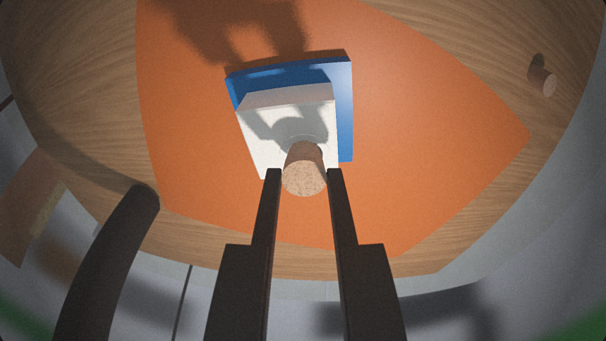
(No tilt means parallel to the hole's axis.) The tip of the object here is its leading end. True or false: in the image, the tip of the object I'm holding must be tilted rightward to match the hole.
True
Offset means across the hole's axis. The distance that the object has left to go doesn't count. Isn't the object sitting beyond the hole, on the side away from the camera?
No
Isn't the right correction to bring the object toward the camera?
No
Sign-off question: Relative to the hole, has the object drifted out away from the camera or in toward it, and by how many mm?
In toward the camera, 4 mm
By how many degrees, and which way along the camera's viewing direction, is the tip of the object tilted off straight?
9° away from the camera
